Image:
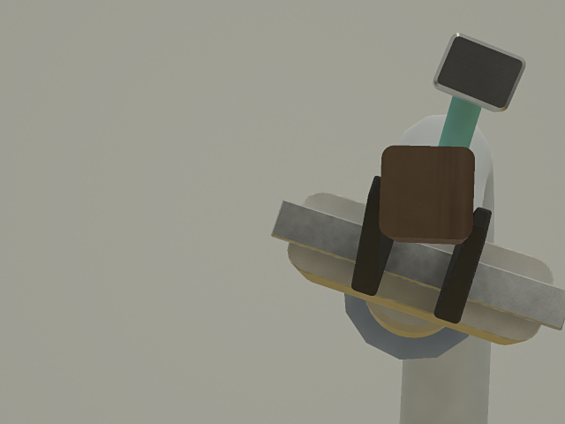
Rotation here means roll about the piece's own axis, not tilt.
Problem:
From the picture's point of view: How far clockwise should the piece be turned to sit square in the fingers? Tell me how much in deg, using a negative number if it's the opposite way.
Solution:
16
